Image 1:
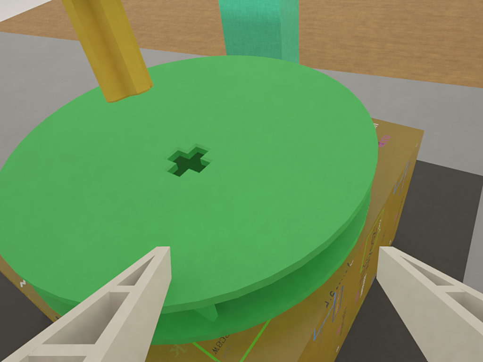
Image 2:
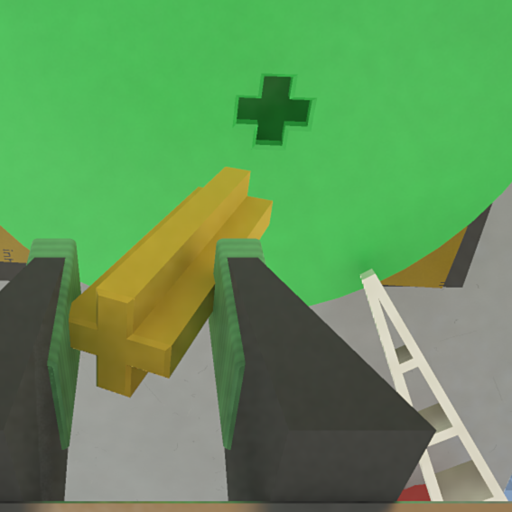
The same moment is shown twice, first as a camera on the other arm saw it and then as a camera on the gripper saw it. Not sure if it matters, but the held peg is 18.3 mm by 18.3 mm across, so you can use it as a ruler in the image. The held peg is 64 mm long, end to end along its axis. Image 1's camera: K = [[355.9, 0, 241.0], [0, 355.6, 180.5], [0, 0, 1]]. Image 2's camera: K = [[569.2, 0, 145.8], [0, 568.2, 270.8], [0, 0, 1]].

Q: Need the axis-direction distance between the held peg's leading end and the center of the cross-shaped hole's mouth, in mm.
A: 35
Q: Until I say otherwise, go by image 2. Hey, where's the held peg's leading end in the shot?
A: (234, 204)
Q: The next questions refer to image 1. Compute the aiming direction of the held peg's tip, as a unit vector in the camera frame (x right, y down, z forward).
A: [0.28, 0.88, 0.39]
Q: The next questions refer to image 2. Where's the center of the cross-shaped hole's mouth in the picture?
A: (273, 113)
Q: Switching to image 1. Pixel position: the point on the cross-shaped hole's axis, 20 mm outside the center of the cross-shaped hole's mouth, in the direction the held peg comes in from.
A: (177, 122)
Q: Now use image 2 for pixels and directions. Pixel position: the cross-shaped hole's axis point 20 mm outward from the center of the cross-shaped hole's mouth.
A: (280, 144)
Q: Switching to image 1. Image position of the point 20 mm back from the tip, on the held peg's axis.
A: (109, 41)
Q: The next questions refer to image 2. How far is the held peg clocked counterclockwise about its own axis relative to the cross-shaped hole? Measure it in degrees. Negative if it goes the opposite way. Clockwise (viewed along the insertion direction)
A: 0
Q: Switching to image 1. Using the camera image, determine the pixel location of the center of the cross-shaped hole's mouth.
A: (187, 159)
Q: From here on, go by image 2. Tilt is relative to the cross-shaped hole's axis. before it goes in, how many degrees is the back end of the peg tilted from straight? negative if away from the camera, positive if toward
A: +13°
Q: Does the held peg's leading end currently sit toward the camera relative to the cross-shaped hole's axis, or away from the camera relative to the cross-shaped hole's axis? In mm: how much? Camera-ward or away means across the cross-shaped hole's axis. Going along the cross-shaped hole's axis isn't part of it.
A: 6 mm away
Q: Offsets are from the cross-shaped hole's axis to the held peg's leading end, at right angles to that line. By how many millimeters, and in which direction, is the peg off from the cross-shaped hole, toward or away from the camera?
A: 6 mm away from the camera
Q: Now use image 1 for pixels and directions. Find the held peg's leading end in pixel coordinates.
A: (131, 95)
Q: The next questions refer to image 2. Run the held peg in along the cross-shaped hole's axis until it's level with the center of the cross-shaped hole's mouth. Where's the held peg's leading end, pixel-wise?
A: (231, 142)
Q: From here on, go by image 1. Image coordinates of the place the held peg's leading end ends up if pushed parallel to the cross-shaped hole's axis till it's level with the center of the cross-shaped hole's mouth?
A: (156, 163)
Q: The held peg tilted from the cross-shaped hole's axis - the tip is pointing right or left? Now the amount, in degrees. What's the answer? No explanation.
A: 3° right
